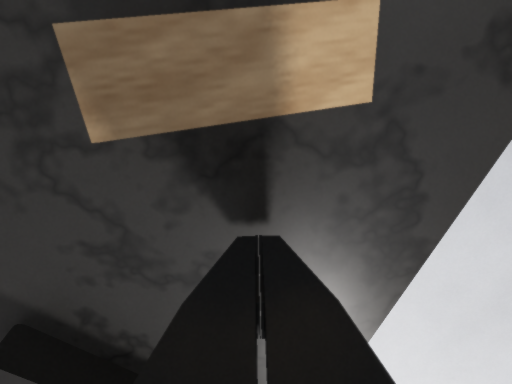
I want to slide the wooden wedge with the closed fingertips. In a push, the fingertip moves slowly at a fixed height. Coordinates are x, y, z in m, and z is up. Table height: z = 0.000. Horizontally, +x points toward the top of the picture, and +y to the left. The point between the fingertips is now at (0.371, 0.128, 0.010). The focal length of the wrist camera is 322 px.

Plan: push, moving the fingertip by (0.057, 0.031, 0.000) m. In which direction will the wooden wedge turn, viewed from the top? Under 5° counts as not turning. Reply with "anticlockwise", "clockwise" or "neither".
clockwise

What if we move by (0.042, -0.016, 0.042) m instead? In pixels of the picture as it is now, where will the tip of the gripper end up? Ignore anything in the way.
(347, 211)

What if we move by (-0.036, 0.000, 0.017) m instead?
(259, 358)
